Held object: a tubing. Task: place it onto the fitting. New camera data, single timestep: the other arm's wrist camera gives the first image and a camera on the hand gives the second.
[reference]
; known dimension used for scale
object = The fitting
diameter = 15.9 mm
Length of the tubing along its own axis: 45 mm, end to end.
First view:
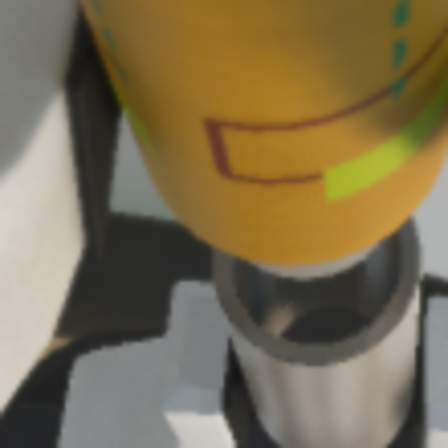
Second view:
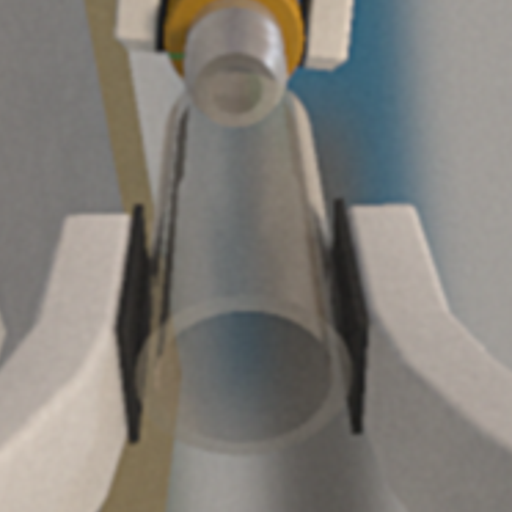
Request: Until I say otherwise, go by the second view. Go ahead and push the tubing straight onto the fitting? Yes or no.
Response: Yes. It's lined up and straight, so slide it straight on.
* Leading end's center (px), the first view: (315,253)
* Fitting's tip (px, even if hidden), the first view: (308,199)
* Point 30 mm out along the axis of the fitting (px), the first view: (322,303)
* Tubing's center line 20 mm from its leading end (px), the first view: (324,315)
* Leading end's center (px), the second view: (237,137)
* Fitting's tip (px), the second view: (235,90)
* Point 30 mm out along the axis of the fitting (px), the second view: (239,201)
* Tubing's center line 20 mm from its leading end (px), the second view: (239,221)
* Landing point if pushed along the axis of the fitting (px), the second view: (235,90)
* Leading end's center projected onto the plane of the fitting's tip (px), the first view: (308,199)
